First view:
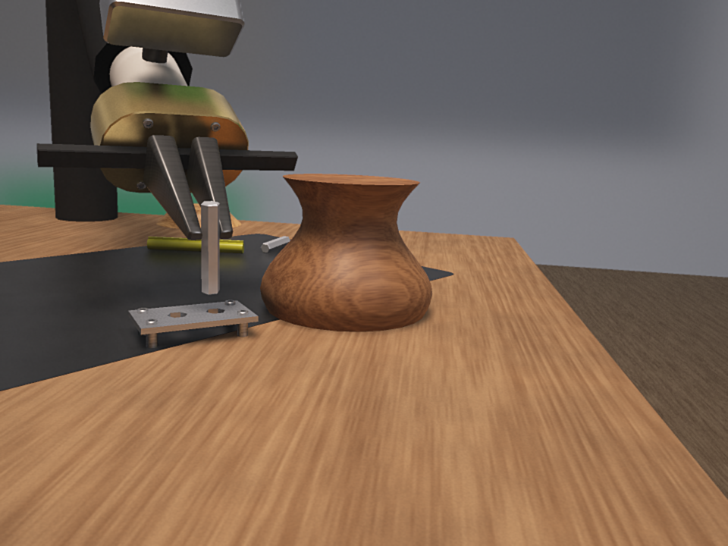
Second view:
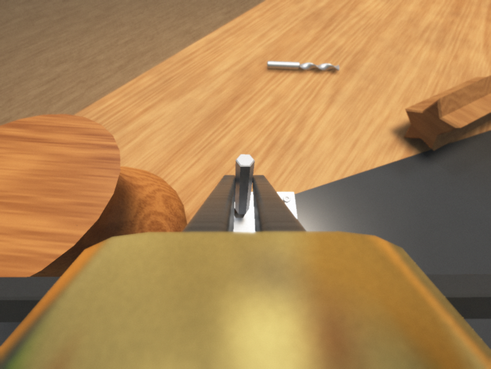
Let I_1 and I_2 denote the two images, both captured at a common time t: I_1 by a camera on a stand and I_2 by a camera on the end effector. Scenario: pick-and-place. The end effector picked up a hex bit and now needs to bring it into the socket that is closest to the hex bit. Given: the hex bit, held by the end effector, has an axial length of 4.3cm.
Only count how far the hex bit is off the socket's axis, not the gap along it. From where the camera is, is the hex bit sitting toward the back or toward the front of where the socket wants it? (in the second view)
front

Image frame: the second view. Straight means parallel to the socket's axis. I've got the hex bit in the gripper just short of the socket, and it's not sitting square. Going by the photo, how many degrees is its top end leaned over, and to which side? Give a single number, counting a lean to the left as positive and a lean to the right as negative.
-3°

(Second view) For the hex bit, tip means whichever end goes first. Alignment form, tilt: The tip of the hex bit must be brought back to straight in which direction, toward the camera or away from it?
The tip must be brought back 7° away from the camera.

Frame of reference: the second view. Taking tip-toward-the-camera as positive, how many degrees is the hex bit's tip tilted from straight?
7 degrees

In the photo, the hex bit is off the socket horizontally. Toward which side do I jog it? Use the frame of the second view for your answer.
The left side

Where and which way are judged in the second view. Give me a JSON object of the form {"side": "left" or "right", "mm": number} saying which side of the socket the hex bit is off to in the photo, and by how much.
{"side": "right", "mm": 1.7}
